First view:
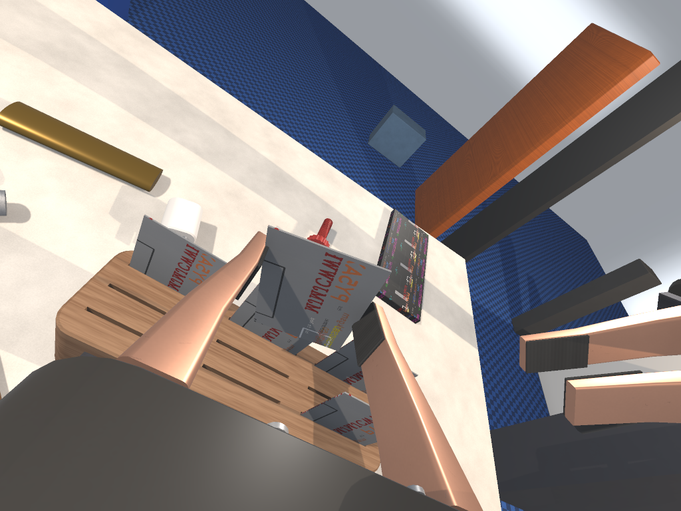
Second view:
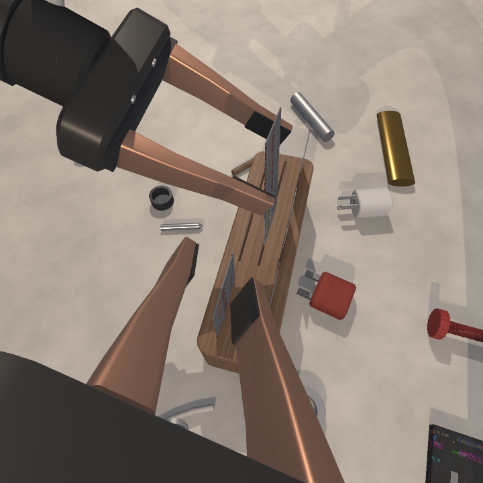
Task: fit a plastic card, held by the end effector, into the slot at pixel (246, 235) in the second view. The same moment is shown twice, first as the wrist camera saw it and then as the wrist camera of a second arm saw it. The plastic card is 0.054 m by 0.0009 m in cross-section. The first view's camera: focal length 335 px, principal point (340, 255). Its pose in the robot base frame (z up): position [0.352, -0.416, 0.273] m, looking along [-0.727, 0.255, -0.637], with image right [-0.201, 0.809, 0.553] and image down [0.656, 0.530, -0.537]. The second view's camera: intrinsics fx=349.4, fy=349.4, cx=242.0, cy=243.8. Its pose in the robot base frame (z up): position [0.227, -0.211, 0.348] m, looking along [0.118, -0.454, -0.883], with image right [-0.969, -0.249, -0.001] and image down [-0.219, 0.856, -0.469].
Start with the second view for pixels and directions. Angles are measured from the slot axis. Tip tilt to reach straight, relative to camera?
18° away from the camera.
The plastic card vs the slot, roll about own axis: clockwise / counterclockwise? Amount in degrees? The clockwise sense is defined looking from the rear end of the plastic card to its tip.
counterclockwise, 1°
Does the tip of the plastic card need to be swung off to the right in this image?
No.
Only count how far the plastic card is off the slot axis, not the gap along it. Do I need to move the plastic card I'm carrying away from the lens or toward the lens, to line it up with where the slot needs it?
I need to move it away from the lens.
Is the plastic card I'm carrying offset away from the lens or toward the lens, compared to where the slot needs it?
It's offset toward the lens.
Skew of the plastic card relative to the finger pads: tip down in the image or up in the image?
down
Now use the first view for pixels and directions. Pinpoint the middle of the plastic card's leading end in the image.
(296, 335)
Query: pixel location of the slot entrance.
(242, 384)
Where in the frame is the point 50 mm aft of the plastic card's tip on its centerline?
(313, 293)
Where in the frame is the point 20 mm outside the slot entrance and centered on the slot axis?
(255, 375)
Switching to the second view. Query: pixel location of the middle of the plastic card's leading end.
(270, 224)
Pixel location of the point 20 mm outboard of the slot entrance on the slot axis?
(246, 224)
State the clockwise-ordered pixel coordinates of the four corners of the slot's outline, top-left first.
(252, 211), (254, 212), (240, 261), (238, 260)
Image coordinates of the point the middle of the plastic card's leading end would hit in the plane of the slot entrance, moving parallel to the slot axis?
(267, 248)
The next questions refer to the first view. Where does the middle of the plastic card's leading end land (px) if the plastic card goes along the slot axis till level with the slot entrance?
(266, 360)
